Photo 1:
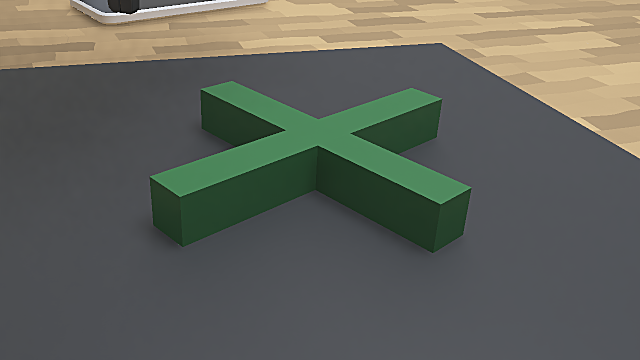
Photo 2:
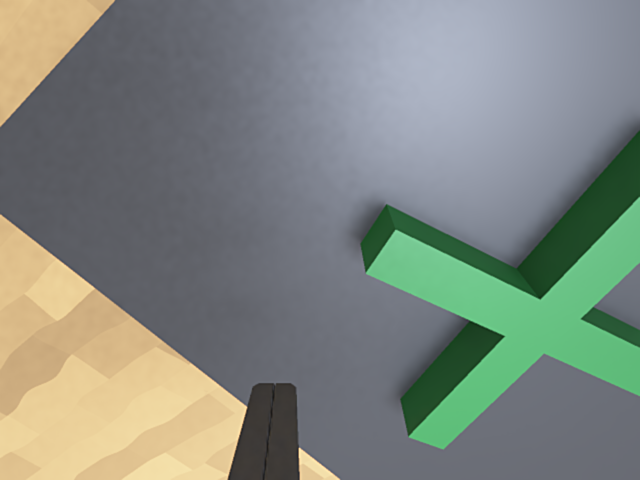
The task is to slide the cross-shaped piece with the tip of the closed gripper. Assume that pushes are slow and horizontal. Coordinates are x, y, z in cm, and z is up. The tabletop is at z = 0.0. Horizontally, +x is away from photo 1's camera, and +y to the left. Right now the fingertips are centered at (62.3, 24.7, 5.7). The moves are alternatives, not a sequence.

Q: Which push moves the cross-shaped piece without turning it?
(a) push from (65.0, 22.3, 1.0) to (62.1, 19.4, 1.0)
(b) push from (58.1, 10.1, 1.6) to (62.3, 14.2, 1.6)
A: (a)
